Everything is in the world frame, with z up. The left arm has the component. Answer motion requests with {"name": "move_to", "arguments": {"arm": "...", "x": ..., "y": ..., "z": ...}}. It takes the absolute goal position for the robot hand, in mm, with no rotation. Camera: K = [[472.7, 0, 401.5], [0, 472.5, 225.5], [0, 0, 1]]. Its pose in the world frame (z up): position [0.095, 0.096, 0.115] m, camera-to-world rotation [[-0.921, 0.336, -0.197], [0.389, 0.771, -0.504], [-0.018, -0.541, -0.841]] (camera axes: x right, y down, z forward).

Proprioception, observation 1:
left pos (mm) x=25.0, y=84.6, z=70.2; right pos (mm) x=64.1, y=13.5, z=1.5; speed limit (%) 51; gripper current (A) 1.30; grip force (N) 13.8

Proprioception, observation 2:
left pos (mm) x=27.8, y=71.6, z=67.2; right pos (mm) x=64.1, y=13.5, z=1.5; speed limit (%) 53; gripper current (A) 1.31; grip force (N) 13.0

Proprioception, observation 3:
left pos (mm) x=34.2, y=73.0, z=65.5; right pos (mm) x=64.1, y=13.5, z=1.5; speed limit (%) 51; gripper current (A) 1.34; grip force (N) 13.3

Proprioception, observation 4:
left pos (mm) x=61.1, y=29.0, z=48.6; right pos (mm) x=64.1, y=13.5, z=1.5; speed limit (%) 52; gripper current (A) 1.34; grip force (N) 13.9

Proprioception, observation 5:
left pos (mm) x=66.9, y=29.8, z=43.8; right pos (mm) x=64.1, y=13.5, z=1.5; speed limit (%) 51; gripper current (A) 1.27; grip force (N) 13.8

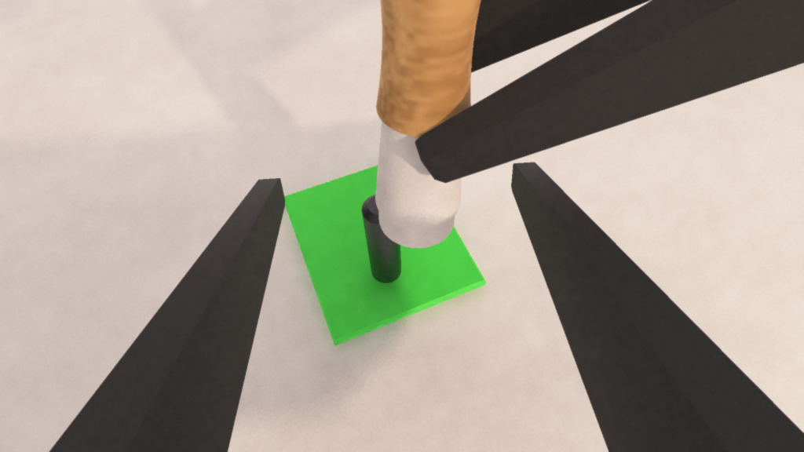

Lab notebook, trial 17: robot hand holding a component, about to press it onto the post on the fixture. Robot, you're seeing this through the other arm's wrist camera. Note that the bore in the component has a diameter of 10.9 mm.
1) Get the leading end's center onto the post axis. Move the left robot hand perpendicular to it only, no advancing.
{"name": "move_to", "arguments": {"arm": "left", "x": 73.9, "y": 20.9, "z": 43.8}}

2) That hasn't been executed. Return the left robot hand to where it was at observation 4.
{"name": "move_to", "arguments": {"arm": "left", "x": 61.1, "y": 29.0, "z": 48.6}}
